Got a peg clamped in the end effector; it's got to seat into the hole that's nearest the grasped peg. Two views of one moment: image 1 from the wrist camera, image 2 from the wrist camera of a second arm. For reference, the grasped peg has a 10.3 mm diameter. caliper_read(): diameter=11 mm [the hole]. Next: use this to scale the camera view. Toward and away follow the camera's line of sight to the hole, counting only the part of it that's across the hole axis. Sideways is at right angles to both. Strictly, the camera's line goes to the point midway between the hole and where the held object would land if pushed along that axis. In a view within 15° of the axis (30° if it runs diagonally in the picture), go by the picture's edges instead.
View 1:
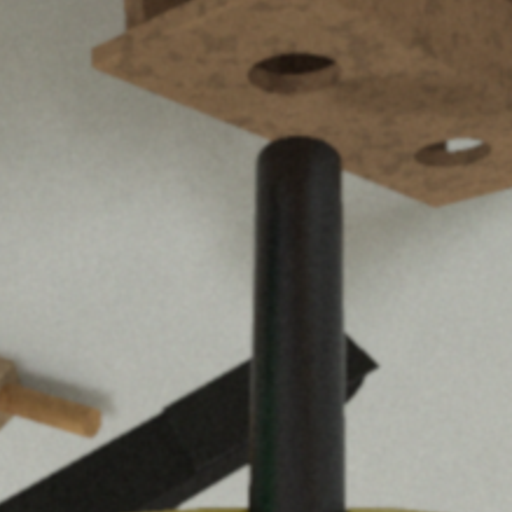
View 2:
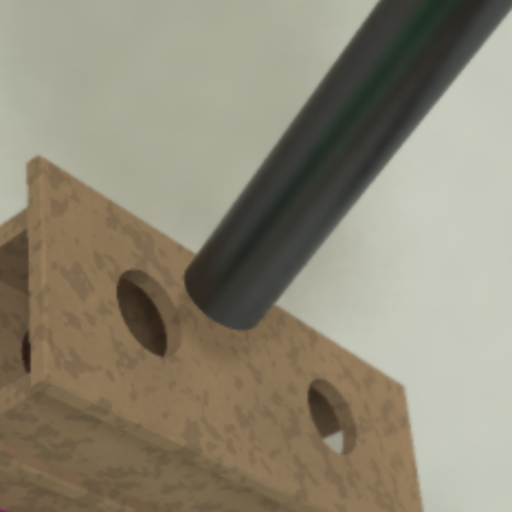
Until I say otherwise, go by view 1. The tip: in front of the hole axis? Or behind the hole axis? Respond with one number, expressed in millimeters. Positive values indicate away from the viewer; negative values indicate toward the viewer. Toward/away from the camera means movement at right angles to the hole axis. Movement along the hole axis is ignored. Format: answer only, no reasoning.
2.4
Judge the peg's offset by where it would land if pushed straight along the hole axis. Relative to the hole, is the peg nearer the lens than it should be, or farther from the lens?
Farther
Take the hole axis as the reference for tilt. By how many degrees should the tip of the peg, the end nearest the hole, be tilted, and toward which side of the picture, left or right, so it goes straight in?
2° to the left
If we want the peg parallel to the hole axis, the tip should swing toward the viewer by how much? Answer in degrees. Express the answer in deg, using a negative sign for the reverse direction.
20
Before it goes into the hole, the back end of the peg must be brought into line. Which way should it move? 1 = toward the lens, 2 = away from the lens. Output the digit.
2
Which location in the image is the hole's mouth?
[295, 74]
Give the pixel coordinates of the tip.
[299, 165]
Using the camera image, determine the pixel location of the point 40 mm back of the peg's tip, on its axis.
[297, 482]
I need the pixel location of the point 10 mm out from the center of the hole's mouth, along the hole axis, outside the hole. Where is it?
[299, 162]
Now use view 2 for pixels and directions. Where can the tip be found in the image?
[223, 295]
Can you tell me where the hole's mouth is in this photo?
[149, 313]
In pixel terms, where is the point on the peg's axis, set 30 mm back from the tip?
[378, 90]
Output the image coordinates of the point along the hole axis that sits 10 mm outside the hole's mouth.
[214, 275]
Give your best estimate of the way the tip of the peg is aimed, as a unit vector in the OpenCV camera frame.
[-0.50, 0.54, 0.68]
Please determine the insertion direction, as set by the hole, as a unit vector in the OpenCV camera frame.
[-0.75, 0.32, 0.57]
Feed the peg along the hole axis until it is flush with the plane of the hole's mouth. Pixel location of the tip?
[161, 329]
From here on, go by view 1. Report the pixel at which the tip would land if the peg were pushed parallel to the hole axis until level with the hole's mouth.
[295, 83]
